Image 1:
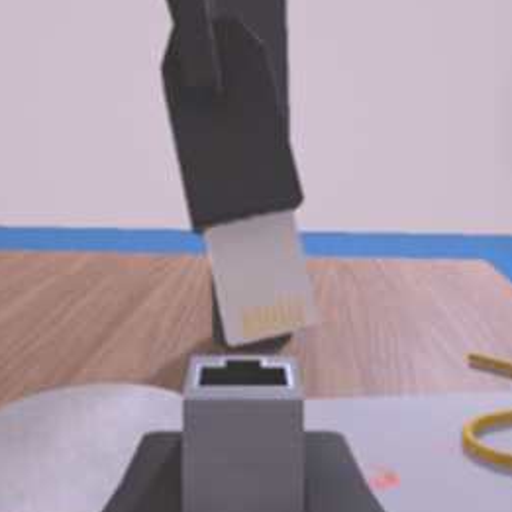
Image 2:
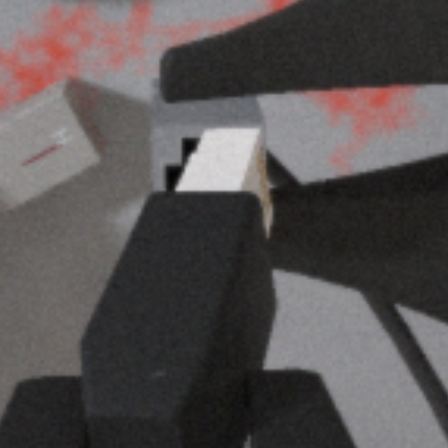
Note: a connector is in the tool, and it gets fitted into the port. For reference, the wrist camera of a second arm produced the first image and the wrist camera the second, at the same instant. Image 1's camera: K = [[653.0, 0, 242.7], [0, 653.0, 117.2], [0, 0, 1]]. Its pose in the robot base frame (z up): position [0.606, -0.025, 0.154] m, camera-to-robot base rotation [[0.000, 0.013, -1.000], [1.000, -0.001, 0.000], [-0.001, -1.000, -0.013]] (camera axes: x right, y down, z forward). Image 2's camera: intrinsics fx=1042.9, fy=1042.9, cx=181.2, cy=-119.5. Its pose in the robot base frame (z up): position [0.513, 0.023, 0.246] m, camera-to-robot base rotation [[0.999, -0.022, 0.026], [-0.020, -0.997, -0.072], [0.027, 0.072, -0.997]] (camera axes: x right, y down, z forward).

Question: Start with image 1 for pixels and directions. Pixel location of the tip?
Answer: (273,334)
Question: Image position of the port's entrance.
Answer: (243,375)
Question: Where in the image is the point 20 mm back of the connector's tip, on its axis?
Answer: (238,184)
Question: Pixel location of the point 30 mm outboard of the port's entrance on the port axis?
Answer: (243,152)
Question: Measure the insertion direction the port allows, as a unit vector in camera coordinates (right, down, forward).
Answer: [0.00, 1.00, 0.01]
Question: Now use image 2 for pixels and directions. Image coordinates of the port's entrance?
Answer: (209,183)
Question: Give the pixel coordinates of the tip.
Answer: (239,171)
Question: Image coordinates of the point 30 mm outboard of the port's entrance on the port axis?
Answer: (225,295)
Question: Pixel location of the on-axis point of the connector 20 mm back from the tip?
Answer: (202,280)
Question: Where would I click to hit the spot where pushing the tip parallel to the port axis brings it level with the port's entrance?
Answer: (235,152)
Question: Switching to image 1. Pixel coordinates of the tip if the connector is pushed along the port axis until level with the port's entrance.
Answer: (273,386)
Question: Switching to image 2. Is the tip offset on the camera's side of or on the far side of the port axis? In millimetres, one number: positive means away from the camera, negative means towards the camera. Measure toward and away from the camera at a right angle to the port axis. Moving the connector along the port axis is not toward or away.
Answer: -3
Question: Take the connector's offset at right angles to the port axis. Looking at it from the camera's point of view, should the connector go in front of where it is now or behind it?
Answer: behind
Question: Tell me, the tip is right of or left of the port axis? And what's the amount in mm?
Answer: 4 mm right
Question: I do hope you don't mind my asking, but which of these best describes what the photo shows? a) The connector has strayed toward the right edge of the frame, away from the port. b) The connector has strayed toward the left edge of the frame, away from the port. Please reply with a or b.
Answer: a
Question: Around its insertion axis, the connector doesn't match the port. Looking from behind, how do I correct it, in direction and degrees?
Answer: Clockwise by 7°
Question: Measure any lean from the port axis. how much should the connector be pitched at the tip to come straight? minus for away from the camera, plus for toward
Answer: -11°
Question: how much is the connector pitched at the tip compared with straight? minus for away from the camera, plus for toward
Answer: +11°
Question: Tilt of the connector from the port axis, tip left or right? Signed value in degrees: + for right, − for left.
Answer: +17
